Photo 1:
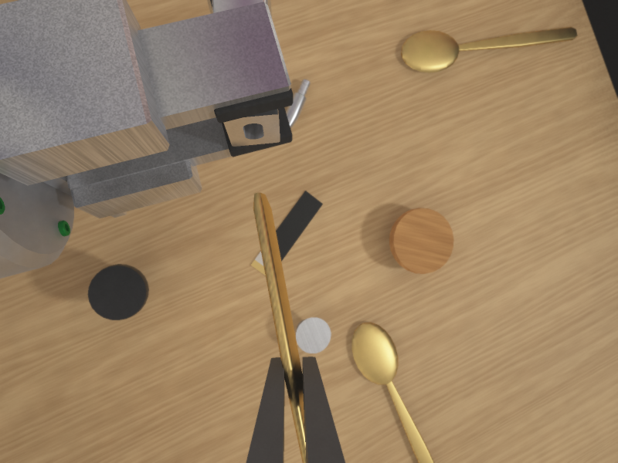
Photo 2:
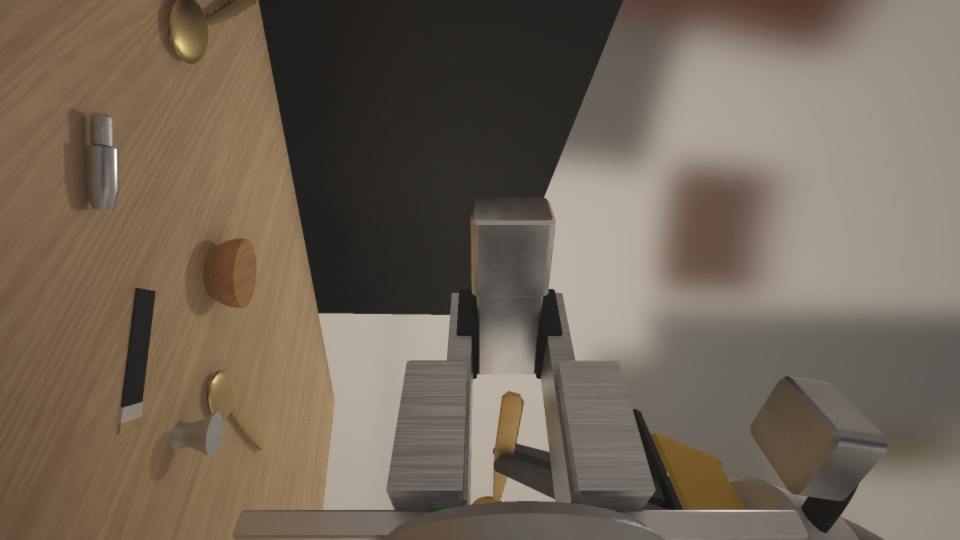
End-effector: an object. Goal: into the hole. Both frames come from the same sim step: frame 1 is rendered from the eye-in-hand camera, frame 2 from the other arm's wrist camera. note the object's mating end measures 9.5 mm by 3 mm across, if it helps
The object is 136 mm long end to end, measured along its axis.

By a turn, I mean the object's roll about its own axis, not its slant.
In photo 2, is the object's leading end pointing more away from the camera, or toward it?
toward
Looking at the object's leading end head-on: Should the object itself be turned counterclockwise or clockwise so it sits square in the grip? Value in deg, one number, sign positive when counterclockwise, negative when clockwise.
16
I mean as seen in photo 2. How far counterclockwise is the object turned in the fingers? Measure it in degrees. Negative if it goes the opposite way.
-16
